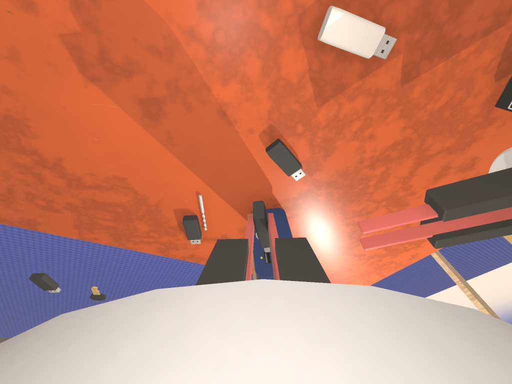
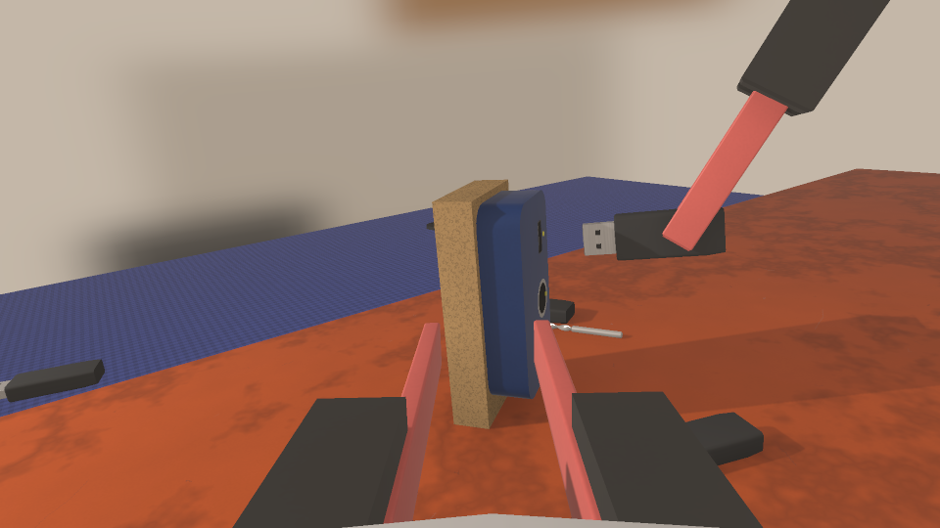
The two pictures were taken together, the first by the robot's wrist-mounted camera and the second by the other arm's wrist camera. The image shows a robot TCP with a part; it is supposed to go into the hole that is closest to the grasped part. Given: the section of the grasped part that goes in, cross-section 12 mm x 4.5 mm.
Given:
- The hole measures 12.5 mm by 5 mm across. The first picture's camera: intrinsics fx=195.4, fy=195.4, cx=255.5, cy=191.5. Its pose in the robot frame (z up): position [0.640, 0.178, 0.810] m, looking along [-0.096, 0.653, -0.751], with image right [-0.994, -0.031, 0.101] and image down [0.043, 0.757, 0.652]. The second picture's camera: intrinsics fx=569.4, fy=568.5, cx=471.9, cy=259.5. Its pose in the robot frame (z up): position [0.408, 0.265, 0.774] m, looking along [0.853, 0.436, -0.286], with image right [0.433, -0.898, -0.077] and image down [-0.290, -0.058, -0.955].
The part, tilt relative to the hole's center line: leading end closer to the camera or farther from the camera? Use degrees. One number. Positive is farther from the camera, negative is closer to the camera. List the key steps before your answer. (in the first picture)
Leading end at [267, 245]
50 mm back along its center line: [258, 209]
If it were straight, that would be at [264, 205]
The difference has a component of 3.8 px closer to the camera
At about 1.05 px/mm, that's 3.8 / 1.05 = 3.6 mm
Its tail end leans asin(3.6 / 50) = 4° that way, so its leading end points farther from the camera
Answer: 4
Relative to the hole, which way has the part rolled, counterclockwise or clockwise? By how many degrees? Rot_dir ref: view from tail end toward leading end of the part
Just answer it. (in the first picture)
clockwise, 6°
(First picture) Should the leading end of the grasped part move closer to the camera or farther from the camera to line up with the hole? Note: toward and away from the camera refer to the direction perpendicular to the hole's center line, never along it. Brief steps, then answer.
The first picture: leading end at [267, 245], hole at [267, 257]
The second picture: leading end at [583, 239], hole at [539, 236]
Let g be the gap along the axis, d the offset away from the first picture's camera, and s the offset to the right in the first picture
s ≈ 0.7 mm
In the first picture it looks 9.3 mm out along the axis: 0.5 g + 0.87 d = 9.3
In the second picture it looks 16.8 mm out along the axis: 0.97 g + 0.04 d - 0.23 s = 16.8
Solving: g = 17.5 mm, d = 0.7 mm
Answer: closer
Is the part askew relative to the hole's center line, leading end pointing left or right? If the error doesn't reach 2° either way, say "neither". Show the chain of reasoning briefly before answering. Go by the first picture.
Leading end at [267, 245]
50 mm back along its center line: [258, 209]
If it were straight, that would be at [264, 205]
The difference has a component of 6.5 px left
At about 1.45 px/mm, that's 6.5 / 1.45 = 4.5 mm
Its tail end leans asin(4.5 / 50) = 5° that way, so its leading end points right
Answer: right
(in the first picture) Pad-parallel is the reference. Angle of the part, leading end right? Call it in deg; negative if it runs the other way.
7
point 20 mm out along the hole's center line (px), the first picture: [266, 244]
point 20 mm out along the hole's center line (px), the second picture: [590, 237]
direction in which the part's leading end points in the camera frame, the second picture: [-0.96, 0.06, 0.27]
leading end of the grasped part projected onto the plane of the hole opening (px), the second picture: [539, 238]
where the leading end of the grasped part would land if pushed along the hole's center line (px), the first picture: [267, 256]
